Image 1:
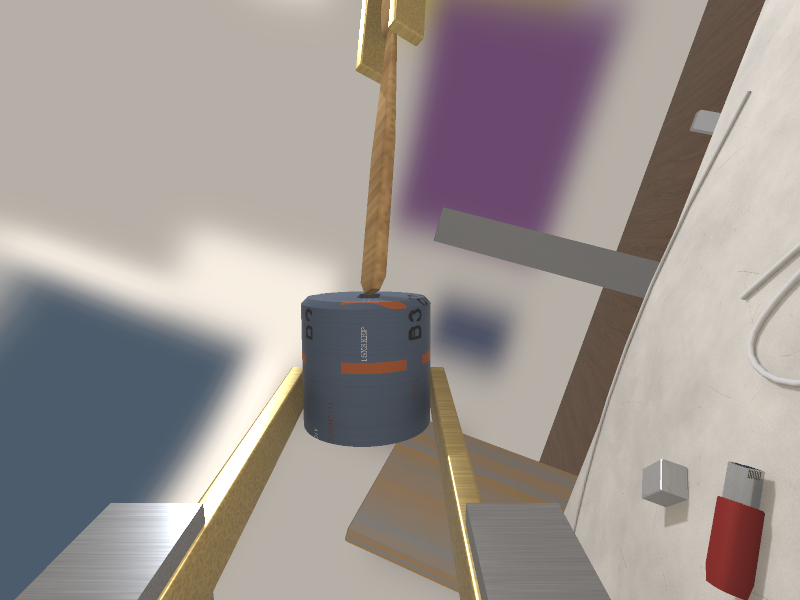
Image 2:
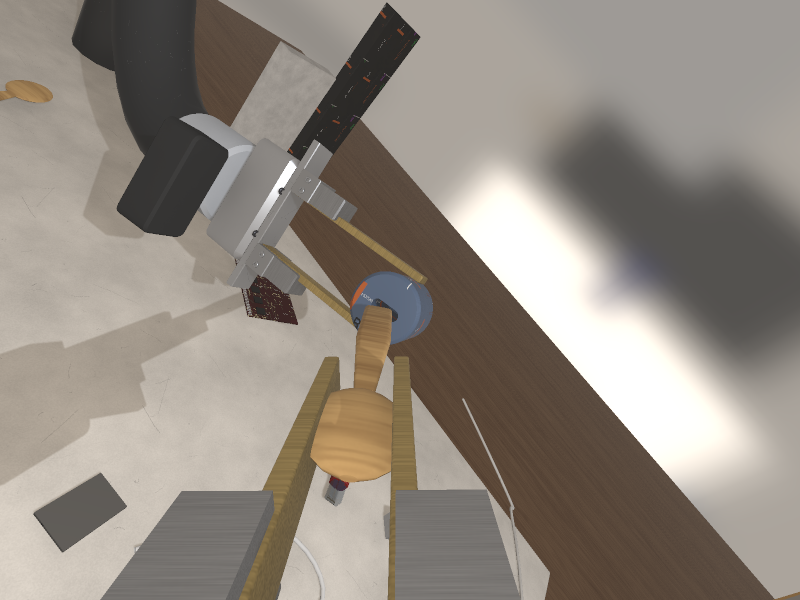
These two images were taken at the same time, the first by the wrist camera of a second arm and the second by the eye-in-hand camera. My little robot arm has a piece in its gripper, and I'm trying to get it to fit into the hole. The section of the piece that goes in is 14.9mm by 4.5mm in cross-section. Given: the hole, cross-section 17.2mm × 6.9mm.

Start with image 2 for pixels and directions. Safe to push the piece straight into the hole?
No. Tilt the piece's rear end 14.6 deg up in the image and 13.9 deg away from the camera, pivoting on its leading end. Roll it 22.8 deg clockwise, as seen from its rear end. Move the piece 3 mm towards the camera. Then slide it straight in.
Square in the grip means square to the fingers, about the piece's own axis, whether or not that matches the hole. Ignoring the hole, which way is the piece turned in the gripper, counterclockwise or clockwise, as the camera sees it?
It's turned clockwise in the gripper.
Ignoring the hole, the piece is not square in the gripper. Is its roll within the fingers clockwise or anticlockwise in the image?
Clockwise
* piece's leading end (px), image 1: (371, 291)
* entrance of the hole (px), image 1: (369, 295)
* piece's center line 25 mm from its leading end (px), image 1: (377, 218)
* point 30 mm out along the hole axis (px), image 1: (368, 200)
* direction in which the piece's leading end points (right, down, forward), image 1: [-0.06, 0.97, -0.24]
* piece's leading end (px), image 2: (378, 309)
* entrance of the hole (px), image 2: (384, 310)
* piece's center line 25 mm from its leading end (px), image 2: (376, 322)
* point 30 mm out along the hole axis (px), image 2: (366, 310)
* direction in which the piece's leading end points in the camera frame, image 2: [0.00, -0.23, 0.97]
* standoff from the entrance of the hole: 2 mm
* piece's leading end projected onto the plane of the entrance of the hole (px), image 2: (379, 309)
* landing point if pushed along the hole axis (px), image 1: (371, 296)
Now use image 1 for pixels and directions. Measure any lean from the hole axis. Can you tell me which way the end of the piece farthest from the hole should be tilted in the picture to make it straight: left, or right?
Left
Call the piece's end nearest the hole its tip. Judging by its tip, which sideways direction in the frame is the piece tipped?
Left
